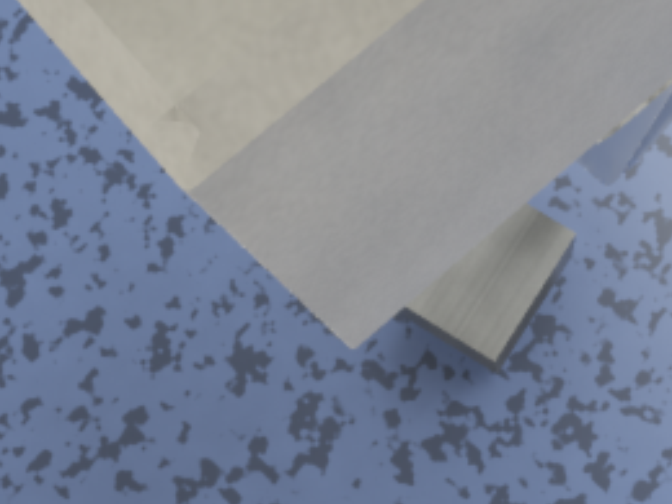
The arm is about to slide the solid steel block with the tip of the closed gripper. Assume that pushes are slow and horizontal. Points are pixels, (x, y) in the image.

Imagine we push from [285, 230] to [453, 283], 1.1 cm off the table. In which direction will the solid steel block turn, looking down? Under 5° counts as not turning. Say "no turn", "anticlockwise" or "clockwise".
anticlockwise
